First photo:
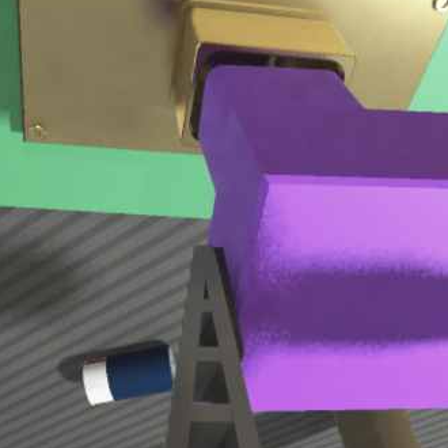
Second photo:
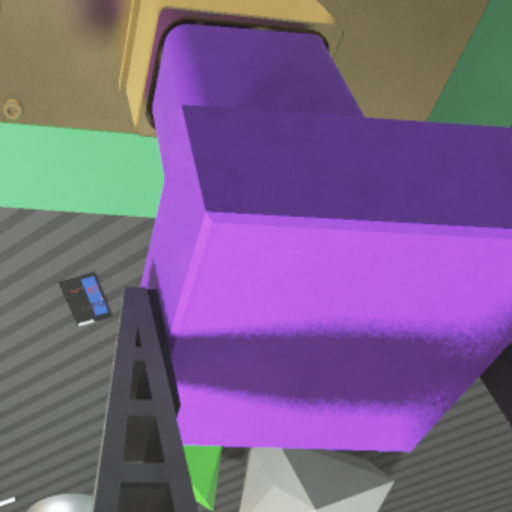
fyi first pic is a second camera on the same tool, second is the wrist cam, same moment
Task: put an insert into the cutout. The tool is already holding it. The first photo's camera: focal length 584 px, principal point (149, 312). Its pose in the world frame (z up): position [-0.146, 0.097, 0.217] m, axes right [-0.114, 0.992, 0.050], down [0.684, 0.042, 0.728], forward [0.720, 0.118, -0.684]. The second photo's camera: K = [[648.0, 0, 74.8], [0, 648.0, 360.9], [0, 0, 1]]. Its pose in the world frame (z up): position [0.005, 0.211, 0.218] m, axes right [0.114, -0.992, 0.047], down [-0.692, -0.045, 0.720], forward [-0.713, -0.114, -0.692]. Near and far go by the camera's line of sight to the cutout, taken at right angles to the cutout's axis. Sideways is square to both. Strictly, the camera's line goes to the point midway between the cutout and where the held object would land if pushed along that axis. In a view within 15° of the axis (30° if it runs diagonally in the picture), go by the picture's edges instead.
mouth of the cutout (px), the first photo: (264, 103)
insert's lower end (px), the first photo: (266, 111)
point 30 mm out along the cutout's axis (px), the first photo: (284, 155)
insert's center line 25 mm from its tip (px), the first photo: (287, 147)
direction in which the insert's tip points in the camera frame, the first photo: [-0.08, -0.67, 0.74]
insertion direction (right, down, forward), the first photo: [-0.05, -0.73, 0.68]
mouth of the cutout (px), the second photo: (234, 84)
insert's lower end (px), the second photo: (235, 80)
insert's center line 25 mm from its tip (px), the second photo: (253, 133)
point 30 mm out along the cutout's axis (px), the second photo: (262, 138)
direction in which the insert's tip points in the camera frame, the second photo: [-0.02, -0.78, 0.63]
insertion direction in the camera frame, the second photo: [-0.05, -0.72, 0.69]
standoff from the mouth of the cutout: 1.6 mm
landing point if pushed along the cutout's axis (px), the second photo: (234, 78)
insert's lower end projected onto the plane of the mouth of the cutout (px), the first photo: (265, 108)
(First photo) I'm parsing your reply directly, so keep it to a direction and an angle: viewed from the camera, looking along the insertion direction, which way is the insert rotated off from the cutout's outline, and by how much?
counterclockwise 2.0°
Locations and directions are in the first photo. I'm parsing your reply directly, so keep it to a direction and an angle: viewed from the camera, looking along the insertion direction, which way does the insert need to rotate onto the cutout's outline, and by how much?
clockwise 2.0°
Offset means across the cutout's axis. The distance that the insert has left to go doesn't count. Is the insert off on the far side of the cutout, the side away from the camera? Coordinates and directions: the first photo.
Yes
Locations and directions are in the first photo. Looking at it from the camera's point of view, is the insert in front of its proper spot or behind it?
behind
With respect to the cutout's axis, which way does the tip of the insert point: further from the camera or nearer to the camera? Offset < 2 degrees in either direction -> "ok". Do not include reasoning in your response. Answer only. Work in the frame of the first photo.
further
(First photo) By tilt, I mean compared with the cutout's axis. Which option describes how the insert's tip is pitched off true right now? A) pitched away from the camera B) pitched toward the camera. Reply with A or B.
A
